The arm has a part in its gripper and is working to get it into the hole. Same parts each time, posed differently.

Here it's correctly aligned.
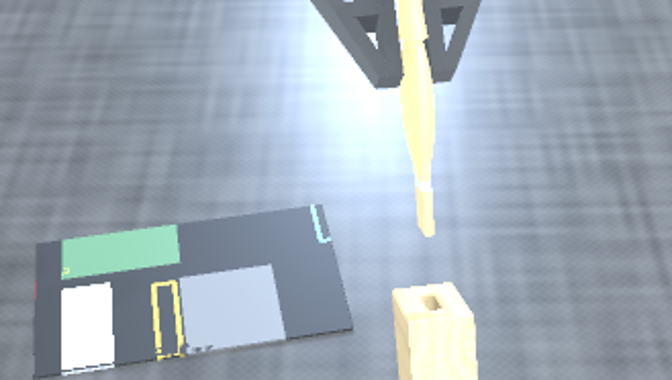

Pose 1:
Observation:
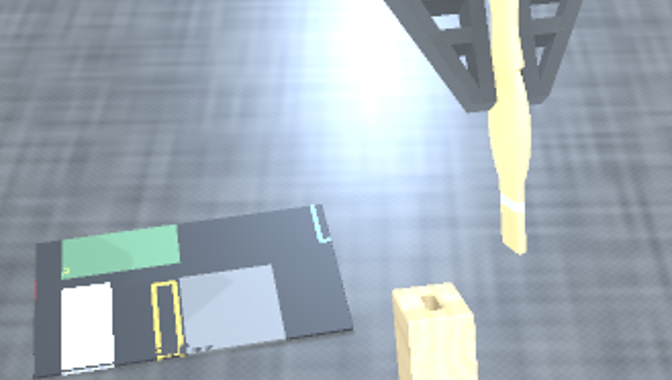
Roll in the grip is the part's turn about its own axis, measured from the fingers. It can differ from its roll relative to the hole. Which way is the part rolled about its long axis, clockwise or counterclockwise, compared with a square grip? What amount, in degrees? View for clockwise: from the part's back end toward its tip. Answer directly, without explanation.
counterclockwise, 8°

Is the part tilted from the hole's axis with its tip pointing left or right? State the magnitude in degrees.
0°

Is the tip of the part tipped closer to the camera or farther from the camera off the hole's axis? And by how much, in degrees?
farther, 3°

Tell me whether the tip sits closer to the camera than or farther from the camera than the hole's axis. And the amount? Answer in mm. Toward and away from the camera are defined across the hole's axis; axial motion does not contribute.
farther, 7 mm
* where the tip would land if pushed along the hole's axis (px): [515, 285]
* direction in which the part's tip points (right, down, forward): [0.09, 0.91, 0.40]

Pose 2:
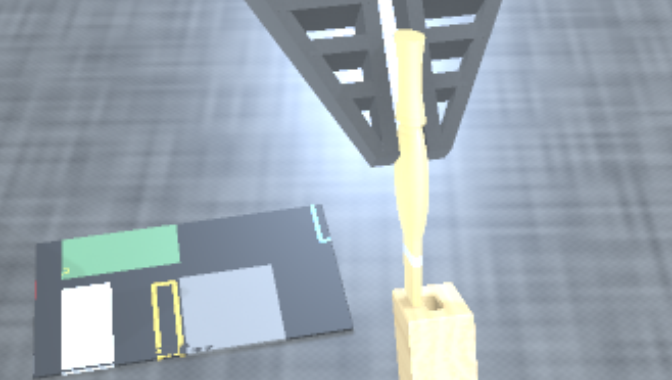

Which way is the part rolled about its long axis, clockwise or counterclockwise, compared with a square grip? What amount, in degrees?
0°

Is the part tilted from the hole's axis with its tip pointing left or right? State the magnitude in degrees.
left, 3°

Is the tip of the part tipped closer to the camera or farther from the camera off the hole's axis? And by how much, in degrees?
farther, 5°

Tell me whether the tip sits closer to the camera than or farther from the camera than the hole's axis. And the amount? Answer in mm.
farther, 1 mm
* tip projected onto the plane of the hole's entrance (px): [413, 300]
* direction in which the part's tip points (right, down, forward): [0.03, 0.90, 0.43]

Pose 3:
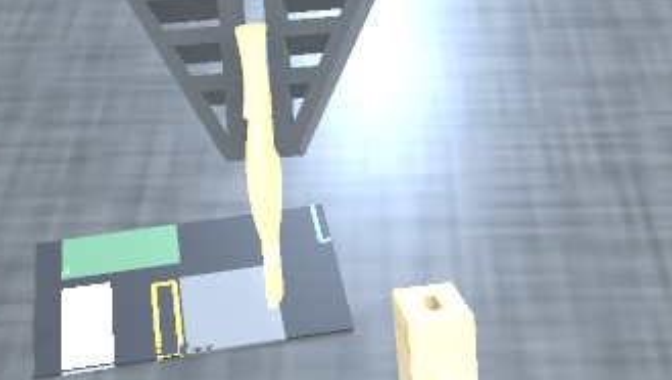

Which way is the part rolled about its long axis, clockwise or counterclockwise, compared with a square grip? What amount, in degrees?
clockwise, 3°

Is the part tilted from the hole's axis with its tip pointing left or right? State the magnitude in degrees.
left, 2°

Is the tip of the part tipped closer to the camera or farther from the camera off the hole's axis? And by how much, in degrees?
farther, 2°

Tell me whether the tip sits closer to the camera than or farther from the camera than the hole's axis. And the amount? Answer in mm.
closer, 4 mm
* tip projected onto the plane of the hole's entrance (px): [278, 321]
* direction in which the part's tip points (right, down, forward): [0.05, 0.93, 0.37]

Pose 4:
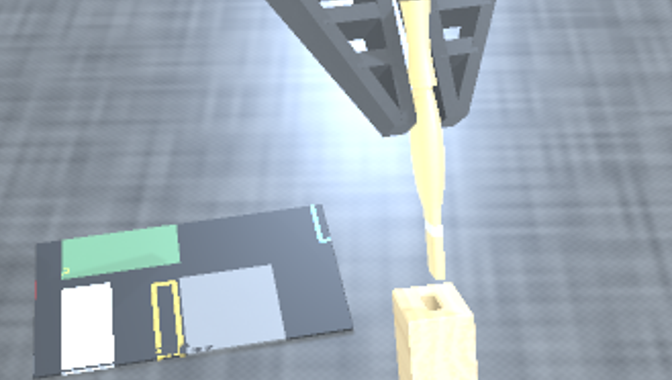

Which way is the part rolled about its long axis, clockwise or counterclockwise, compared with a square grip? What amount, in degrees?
clockwise, 13°

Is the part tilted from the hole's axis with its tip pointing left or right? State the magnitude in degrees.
right, 1°

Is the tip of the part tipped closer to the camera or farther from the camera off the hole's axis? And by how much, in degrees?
closer, 4°

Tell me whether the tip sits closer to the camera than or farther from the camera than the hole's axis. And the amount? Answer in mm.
closer, 2 mm
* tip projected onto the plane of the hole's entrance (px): [439, 303]
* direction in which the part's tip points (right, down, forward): [0.09, 0.96, 0.28]

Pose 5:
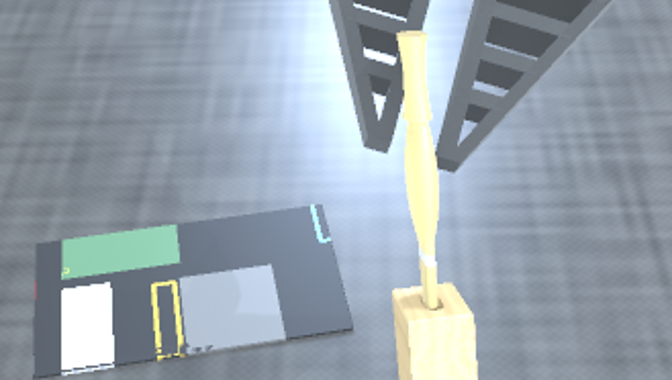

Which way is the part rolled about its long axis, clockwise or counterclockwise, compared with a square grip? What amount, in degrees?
counterclockwise, 10°

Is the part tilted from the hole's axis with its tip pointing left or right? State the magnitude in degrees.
0°

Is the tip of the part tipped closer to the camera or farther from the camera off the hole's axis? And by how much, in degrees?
0°

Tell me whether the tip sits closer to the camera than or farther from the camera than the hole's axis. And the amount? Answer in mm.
0 mm
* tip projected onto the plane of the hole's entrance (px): [430, 301]
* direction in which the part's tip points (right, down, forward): [0.08, 0.93, 0.35]
